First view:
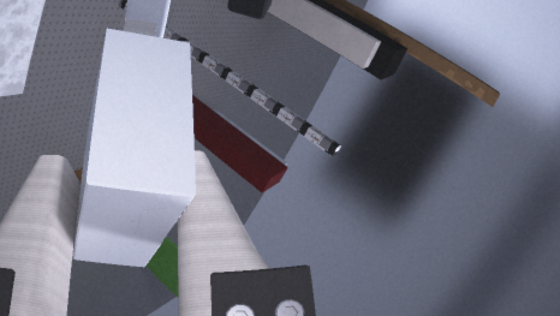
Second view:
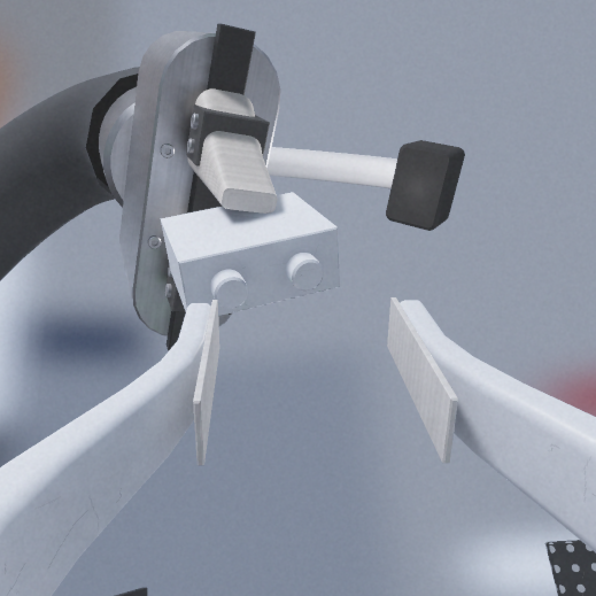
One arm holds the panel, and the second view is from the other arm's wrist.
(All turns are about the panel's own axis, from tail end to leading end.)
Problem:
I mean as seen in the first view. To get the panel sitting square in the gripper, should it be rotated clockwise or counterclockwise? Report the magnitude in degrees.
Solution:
19° counterclockwise
